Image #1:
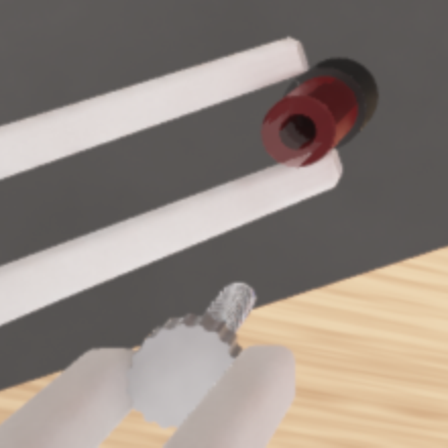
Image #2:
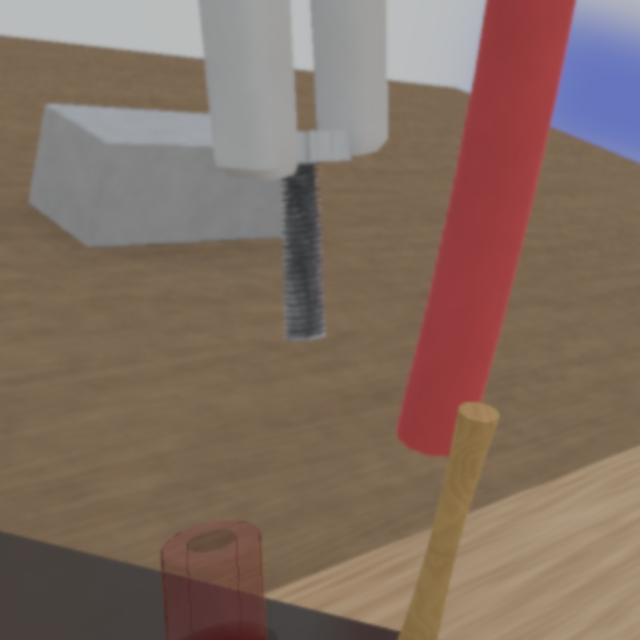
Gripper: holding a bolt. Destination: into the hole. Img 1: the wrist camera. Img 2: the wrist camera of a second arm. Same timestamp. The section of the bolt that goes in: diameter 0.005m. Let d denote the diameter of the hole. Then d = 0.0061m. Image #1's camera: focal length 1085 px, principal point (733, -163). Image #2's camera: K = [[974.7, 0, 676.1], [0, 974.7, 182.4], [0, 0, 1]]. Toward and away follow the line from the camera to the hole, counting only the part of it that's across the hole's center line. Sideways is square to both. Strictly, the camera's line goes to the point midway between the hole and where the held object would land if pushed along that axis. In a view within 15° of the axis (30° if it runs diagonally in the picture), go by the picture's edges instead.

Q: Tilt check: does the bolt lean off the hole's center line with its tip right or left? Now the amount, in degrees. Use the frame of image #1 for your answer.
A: left, 5 deg
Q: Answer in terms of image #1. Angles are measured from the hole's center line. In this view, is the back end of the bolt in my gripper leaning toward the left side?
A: No
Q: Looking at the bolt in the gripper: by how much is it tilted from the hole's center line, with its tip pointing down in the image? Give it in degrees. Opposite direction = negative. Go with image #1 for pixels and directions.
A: +3
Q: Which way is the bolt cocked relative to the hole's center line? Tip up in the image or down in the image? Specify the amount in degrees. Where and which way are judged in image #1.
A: down, 3 deg
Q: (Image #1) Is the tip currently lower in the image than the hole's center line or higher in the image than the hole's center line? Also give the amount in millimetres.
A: lower, 16 mm
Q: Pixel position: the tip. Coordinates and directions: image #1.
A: (237, 300)
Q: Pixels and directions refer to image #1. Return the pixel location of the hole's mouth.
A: (297, 131)
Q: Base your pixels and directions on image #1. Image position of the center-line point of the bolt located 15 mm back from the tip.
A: (206, 341)
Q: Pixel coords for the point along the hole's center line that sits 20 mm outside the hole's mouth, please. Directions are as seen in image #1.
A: (259, 165)
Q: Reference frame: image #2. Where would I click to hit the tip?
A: (305, 337)
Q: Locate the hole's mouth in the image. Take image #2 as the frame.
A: (211, 540)
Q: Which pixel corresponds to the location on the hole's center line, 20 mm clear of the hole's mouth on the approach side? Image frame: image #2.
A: (202, 396)
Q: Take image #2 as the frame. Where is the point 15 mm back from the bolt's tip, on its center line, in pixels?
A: (301, 216)
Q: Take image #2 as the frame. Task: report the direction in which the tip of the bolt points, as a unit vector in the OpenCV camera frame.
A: [0.01, 1.00, 0.05]
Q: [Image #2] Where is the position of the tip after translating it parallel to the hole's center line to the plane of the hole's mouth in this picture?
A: (315, 559)
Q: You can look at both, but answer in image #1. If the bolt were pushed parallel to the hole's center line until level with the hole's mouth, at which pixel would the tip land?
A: (297, 228)
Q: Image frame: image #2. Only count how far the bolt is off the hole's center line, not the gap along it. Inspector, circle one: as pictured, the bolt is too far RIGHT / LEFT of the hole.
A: Right
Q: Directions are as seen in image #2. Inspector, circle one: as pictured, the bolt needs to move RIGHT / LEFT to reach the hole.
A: Left
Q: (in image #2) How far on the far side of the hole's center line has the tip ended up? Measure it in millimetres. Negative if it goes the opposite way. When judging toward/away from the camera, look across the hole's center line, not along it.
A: -10
